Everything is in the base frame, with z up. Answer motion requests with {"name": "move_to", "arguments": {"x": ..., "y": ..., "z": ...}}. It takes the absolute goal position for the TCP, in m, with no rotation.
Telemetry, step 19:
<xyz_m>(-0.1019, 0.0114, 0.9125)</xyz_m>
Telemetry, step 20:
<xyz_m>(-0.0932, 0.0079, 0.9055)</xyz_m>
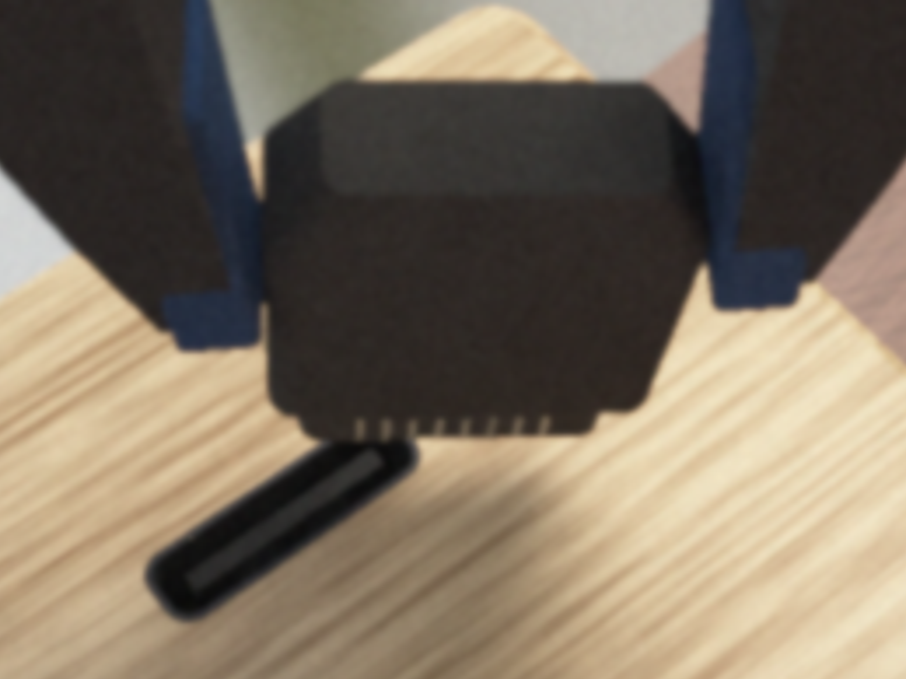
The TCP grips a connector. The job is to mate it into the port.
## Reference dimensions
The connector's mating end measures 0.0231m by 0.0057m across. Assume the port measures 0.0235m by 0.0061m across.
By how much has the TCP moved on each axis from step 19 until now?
(0.0087, -0.0035, -0.0070)
